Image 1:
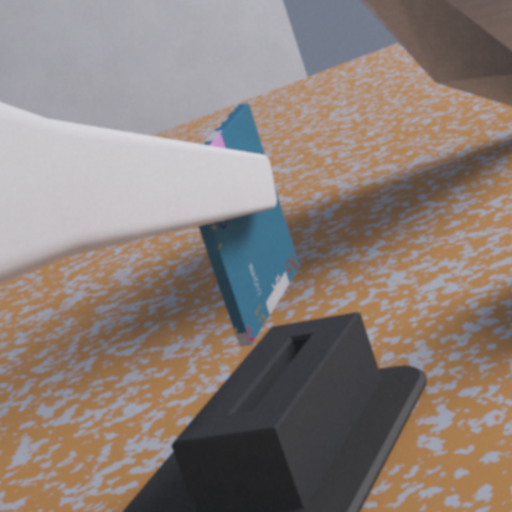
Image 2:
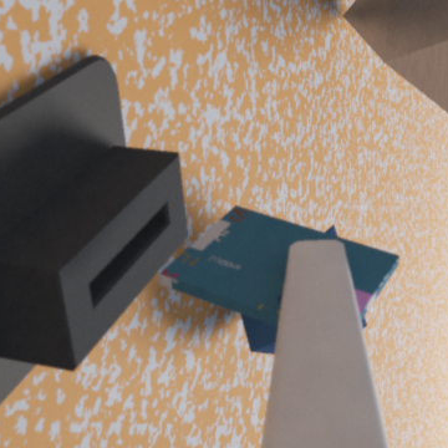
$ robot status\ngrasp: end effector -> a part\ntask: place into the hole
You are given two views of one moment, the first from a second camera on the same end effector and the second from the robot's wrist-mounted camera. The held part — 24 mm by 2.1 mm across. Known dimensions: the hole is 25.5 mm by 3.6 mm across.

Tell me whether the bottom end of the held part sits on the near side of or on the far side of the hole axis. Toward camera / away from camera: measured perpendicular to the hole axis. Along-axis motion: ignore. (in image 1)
far side
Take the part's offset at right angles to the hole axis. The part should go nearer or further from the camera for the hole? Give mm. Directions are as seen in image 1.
Nearer, 5 mm.
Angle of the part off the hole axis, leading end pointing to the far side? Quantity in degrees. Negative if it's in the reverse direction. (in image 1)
9.9
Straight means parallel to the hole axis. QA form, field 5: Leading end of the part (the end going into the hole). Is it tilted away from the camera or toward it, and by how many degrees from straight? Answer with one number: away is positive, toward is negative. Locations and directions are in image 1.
9.9°
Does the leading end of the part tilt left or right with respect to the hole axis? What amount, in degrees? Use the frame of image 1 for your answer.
0.8 deg left
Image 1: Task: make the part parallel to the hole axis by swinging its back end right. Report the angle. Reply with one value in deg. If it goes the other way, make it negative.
-0.8
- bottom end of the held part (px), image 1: [271, 304]
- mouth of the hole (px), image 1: [272, 371]
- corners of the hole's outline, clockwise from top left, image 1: [291, 337], [309, 334], [251, 409], [231, 412]
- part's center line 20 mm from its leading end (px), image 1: [237, 200]
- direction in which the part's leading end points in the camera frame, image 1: [0.21, 0.89, 0.40]
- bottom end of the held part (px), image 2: [199, 241]
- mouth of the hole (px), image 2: [133, 251]
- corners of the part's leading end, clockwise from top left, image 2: [158, 273], [235, 204], [234, 214], [158, 284]
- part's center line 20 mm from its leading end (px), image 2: [304, 276]
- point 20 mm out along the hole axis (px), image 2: [244, 267]
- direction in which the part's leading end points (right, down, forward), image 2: [-0.91, -0.23, 0.36]
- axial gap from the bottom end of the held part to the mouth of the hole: 9 mm
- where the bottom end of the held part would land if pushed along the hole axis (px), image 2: [150, 235]
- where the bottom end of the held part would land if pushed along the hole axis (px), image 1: [288, 353]
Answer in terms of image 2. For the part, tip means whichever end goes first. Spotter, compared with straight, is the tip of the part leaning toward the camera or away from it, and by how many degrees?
Away from the camera, 3.5°
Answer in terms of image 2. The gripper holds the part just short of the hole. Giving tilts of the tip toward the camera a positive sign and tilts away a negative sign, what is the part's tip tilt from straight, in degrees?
-3.5°
